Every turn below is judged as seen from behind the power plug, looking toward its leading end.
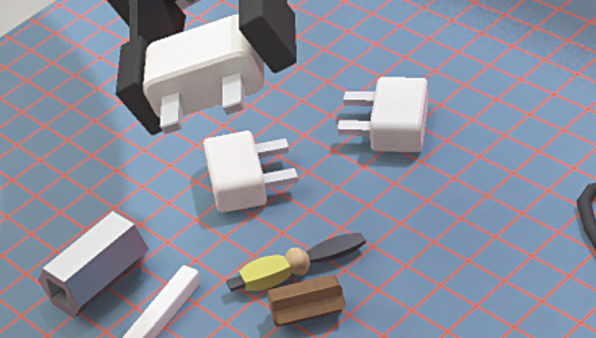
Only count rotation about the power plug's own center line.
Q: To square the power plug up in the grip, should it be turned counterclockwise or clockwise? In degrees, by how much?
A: Clockwise, 11°
